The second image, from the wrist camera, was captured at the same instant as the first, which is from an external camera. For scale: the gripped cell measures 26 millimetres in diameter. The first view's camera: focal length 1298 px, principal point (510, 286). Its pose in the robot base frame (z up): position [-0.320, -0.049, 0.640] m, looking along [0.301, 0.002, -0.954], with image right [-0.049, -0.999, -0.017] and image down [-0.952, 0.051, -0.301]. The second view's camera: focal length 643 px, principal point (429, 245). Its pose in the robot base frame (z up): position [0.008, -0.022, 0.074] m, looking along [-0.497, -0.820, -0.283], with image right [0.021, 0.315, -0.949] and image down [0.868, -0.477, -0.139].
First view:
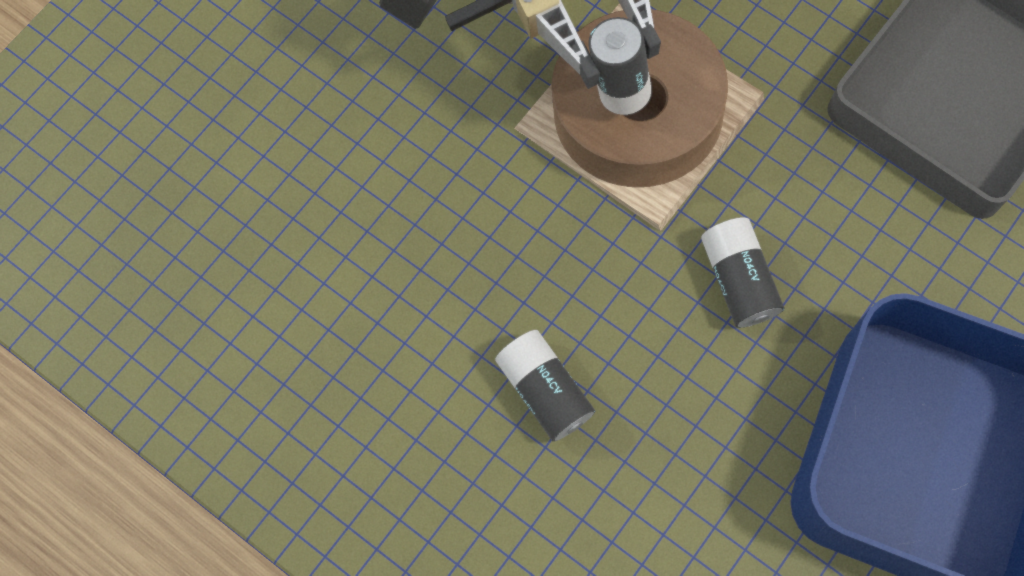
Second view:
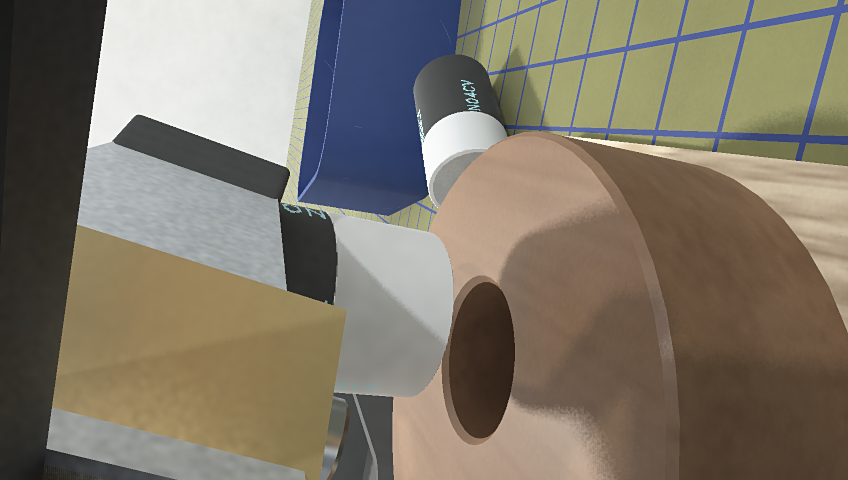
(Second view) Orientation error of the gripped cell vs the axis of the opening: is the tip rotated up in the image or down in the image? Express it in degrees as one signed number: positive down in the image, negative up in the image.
2.1
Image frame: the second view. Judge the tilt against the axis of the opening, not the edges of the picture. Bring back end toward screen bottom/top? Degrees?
Toward screen bottom, 2.1°
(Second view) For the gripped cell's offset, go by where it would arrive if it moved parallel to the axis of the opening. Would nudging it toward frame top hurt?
Yes
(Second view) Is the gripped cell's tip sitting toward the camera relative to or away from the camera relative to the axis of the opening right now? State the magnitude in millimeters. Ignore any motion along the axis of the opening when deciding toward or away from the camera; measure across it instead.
Toward, 6.0 mm
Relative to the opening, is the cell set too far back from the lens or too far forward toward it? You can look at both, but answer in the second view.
Too far forward toward the lens, 6.0 mm.
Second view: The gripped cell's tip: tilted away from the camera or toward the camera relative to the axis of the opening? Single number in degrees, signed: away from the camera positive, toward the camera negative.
5.0
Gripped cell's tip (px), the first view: (625, 91)
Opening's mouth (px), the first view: (640, 96)
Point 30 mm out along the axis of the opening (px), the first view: (641, 67)
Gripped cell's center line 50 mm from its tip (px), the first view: (616, 41)
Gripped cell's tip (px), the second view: (415, 313)
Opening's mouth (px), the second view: (474, 358)
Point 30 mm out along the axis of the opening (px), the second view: (299, 346)
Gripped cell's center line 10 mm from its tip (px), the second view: (355, 305)
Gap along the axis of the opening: 13.5 mm
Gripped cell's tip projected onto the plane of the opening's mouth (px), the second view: (492, 320)
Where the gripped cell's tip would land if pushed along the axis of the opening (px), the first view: (625, 104)
